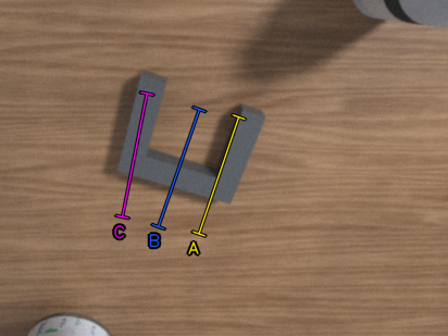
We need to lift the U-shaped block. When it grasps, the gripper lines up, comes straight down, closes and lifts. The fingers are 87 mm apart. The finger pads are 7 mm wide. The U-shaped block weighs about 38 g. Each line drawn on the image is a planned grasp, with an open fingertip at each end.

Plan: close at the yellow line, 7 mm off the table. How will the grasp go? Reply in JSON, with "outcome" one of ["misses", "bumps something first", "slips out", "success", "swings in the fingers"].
{"outcome": "bumps something first"}
